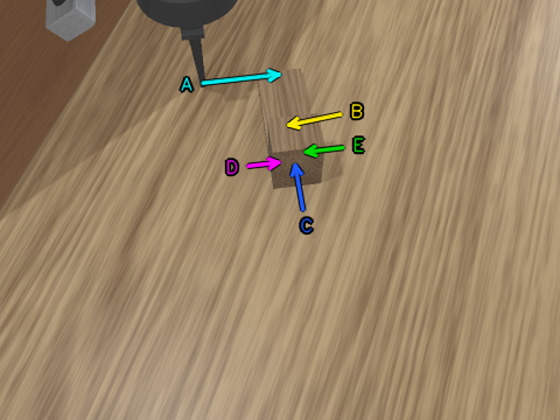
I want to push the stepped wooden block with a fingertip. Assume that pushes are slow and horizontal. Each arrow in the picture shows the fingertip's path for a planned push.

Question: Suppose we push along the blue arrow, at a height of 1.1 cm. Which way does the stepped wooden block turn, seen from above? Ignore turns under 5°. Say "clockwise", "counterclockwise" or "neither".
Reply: neither
